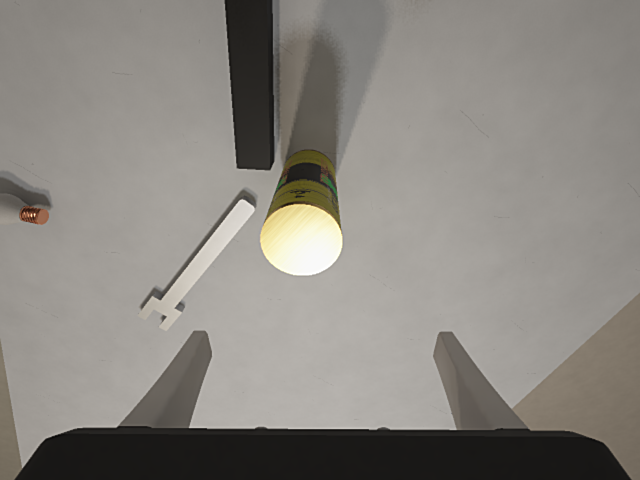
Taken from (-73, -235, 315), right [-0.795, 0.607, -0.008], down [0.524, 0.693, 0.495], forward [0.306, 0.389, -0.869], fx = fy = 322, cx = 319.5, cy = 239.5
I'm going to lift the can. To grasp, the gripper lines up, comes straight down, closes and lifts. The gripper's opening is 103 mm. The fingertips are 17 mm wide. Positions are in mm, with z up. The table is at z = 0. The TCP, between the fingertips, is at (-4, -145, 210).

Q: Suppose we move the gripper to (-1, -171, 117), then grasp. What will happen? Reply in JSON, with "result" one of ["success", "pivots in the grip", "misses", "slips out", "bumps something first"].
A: {"result": "success"}

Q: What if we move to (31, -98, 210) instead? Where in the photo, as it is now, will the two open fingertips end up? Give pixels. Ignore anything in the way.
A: (229, 418) and (418, 419)

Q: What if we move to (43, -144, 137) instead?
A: (196, 291) and (343, 291)
